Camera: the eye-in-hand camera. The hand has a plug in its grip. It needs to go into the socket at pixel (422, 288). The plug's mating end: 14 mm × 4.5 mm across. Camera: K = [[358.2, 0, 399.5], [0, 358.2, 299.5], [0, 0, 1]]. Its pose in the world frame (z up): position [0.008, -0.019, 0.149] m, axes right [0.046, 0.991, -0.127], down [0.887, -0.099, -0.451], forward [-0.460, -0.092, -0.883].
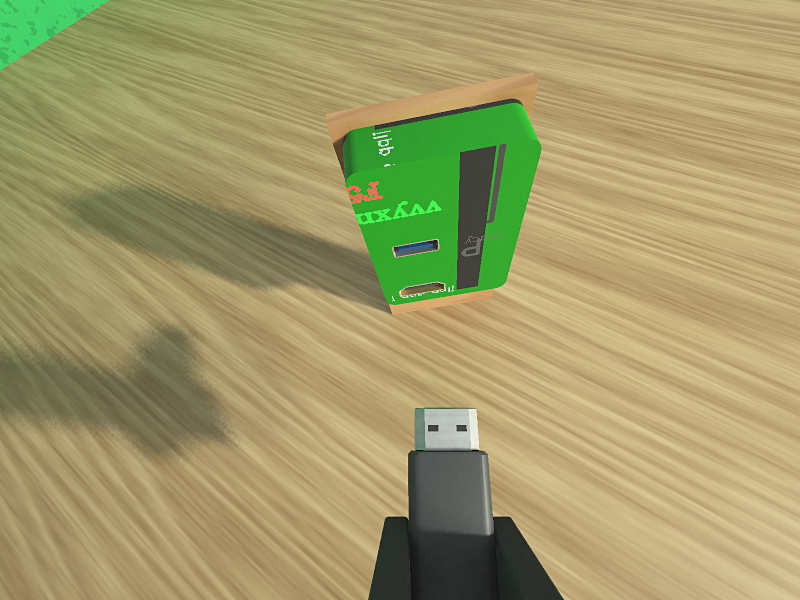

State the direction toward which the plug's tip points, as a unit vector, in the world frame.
[-0.99, 0.06, 0.12]

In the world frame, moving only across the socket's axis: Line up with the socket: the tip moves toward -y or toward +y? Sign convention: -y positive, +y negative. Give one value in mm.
0

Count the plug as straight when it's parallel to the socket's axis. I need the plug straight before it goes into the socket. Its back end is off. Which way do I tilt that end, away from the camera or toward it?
Toward the camera.

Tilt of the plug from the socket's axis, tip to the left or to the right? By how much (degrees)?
8 deg right

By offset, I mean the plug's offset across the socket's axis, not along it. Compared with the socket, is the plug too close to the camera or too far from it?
Too close

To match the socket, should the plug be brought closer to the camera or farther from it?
Farther

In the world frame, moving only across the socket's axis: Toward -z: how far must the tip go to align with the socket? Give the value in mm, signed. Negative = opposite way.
20

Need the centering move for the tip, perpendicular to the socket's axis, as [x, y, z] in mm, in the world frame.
[0.0, -0.4, -20.5]

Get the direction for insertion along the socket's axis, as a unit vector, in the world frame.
[-1.00, -0.08, 0.00]

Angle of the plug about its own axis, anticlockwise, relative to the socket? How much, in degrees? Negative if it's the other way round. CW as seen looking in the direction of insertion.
-7

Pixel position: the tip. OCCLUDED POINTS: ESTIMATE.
(445, 408)

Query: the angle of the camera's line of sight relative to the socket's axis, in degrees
61

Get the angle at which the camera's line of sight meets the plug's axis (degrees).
86

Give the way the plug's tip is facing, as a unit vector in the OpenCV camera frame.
[0.00, -0.94, 0.35]

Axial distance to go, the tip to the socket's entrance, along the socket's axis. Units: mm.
43 mm

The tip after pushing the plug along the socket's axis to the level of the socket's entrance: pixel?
(418, 253)

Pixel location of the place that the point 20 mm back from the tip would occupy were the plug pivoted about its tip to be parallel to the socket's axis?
(463, 508)

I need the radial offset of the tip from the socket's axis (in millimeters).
20

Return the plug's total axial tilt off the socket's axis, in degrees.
10
